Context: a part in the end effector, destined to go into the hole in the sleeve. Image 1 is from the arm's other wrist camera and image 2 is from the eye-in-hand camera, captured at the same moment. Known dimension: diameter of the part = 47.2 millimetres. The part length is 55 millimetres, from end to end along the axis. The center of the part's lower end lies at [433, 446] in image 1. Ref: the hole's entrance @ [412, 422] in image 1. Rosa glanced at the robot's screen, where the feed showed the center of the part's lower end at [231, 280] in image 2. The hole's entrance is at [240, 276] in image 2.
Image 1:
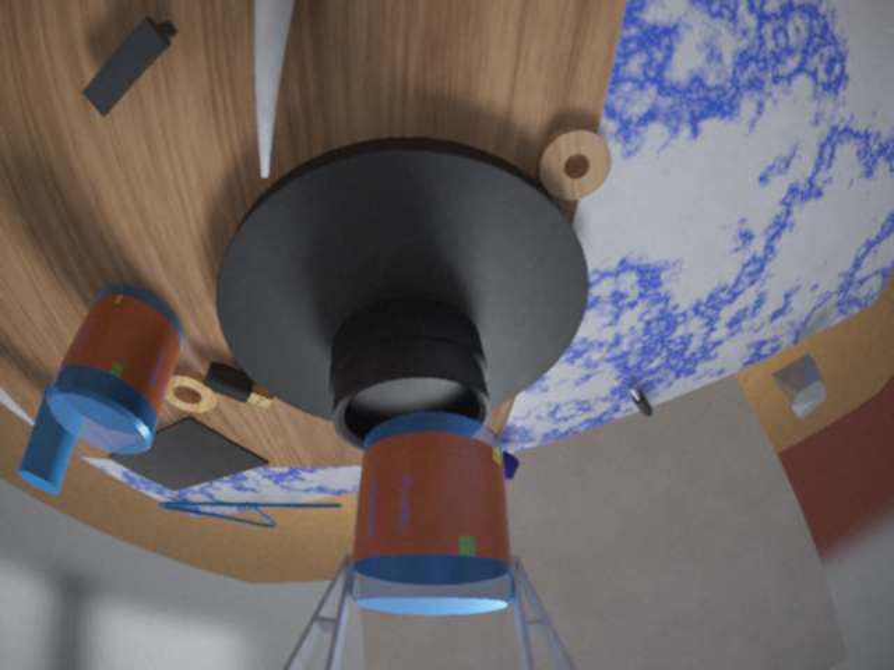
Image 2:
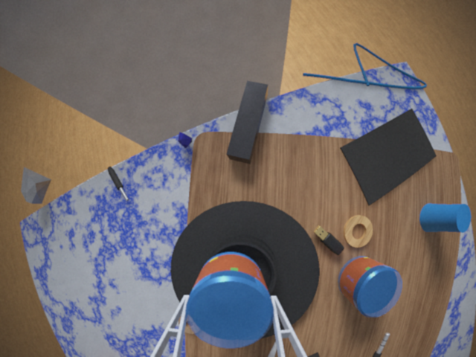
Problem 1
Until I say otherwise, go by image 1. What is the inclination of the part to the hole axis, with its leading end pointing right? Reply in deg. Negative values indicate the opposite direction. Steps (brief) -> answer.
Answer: Leading end at [433, 446]
50 mm back along its center line: [431, 590]
If it were straight, that would be at [451, 590]
The difference has a component of 20.1 px left
At about 3.42 px/mm, that's 20.1 / 3.42 = 5.9 mm
Its rear end leans asin(5.9 / 50) = 7° that way, so its leading end points right
Final answer: +7
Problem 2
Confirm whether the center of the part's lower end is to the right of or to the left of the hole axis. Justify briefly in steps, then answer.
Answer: Leading end at [433, 446], hole at [412, 422]
Gap along the axis ≈ 10.5 mm
Pushed straight in, it lands at [429, 420]
Its miss has a component of 17.2 px right
Scale that way ≈ 2.78 px/mm
Offset = 17.2 / 2.78 = 6.2 mm
Final answer: right
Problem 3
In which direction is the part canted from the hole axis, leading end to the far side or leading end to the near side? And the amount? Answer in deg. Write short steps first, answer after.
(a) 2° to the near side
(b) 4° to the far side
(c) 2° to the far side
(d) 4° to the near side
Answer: If it were straight, the part would be seen about 63° from end-on
It's seen about 61° from end-on
Its rear end leans 63 - 61 = 2° to the near side, so its leading end points to the far side
Final answer: c
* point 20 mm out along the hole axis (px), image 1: [417, 473]
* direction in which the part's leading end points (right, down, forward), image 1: [0.00, -0.71, 0.70]
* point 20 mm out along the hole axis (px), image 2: [237, 285]
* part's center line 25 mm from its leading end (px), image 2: [230, 294]
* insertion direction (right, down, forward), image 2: [0.11, 0.13, 0.99]
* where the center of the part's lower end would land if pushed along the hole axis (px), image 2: [232, 276]
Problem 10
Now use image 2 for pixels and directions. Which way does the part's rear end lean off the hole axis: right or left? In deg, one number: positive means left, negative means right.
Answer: -7
